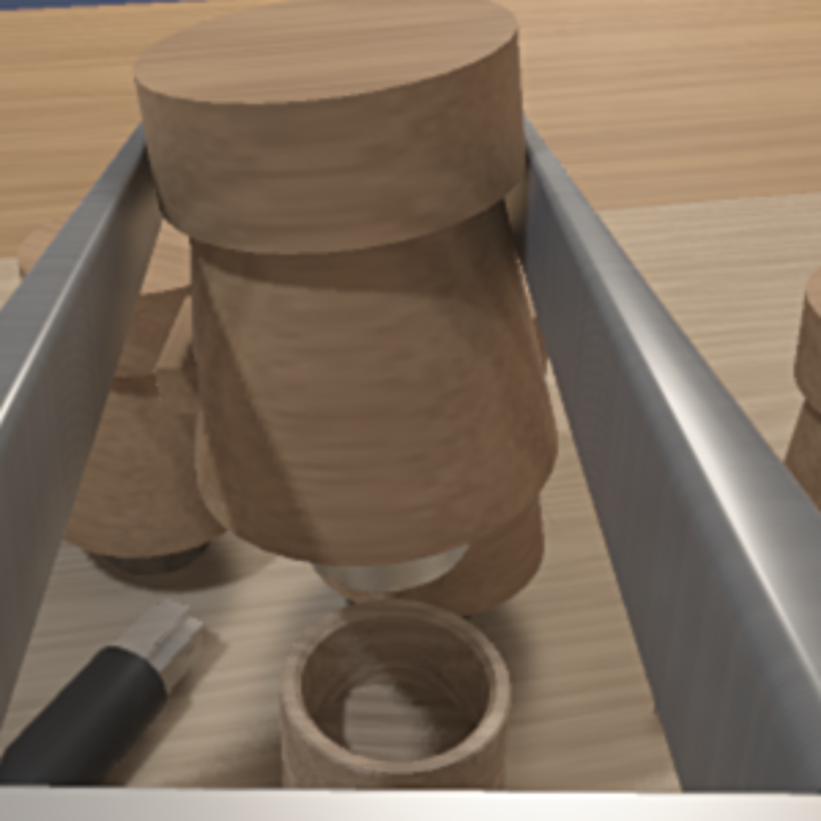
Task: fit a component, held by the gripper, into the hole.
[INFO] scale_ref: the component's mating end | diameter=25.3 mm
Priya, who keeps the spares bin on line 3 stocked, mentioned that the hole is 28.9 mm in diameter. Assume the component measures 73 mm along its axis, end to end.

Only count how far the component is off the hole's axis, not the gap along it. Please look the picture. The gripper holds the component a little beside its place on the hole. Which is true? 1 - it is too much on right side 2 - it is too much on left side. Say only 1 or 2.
2

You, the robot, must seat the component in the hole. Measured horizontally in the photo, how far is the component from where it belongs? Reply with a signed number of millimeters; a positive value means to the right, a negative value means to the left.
-1 mm

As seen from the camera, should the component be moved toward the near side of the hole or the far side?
far

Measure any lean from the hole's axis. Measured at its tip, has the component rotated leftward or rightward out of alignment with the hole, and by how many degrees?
Rightward, 6°

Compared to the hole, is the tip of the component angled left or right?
Right.
